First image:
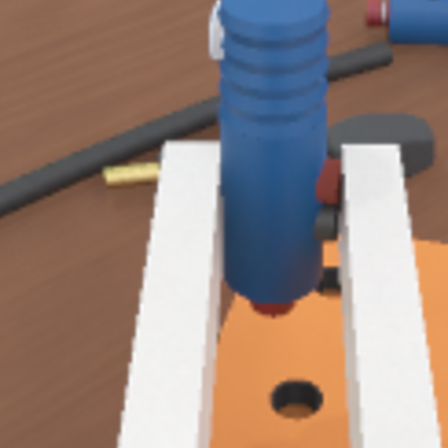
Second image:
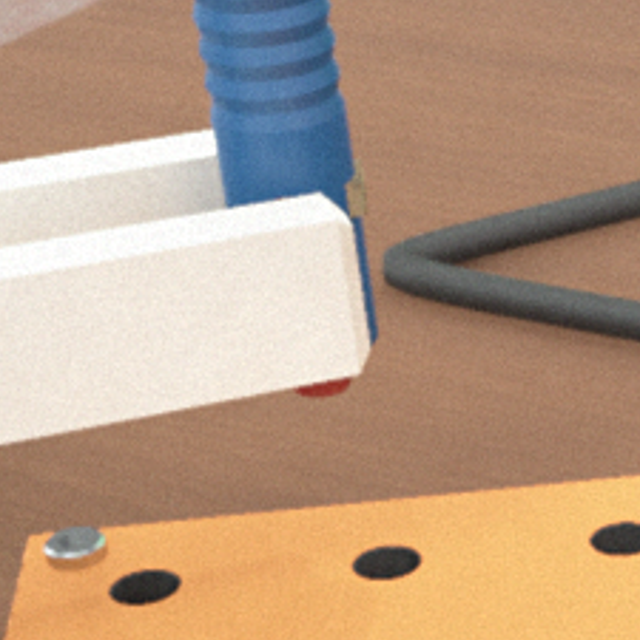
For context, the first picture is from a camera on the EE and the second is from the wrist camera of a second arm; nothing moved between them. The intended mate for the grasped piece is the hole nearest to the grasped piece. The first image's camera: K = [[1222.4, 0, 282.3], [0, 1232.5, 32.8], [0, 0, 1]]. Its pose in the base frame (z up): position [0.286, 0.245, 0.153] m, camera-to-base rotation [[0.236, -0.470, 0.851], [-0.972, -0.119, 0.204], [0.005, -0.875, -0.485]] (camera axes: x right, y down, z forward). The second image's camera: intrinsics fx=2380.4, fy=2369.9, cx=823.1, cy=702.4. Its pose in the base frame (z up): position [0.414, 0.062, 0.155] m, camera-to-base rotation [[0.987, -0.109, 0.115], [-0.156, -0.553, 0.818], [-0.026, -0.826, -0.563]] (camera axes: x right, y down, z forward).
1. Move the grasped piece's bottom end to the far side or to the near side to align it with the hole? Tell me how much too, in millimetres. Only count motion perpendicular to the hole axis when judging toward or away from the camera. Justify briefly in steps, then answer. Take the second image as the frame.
The second image: leading end at [322, 385], hole at [387, 562]
The first image: leading end at [273, 302], hole at [296, 398]
Let g be the gap along the axis, d the offset away from the second image's camera, and s the offset to the right in the second image
s ≈ -3.5 mm
In the second image it looks 17.6 mm out along the axis: 0.87 g + 0.5 d = 17.6
In the first image it looks -3.0 mm across the axis (right is positive): -0.99 d + 0.14 s = -3.0
Solving: g = 18.8 mm, d = 2.5 mm
=> near side, 2.5 mm

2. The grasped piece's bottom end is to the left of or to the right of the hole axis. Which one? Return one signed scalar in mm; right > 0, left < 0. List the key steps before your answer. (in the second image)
Leading end at [322, 385], hole at [387, 562]
Gap along the axis ≈ 18.9 mm
Pushed straight in, it lands at [349, 555]
Its miss has a component of 36.0 px left
Scale that way ≈ 10.2 px/mm
Offset = 36.0 / 10.2 = 3.5 mm
=> -3.5

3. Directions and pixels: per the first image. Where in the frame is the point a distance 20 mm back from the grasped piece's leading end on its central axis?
[273, 164]

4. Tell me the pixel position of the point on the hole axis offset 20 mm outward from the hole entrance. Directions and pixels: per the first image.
[298, 278]

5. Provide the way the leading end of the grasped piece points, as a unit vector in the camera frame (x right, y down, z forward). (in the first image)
[0.00, 0.87, 0.48]

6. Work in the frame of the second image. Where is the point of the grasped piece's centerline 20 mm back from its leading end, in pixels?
[290, 187]

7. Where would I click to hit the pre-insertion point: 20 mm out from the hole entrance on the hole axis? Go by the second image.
[360, 381]

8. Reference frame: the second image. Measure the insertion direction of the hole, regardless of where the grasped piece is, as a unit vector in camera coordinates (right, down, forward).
[0.03, 0.83, 0.56]

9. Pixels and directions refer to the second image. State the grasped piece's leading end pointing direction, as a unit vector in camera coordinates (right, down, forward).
[0.03, 0.83, 0.56]

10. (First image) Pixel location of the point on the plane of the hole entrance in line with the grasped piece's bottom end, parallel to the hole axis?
[272, 416]
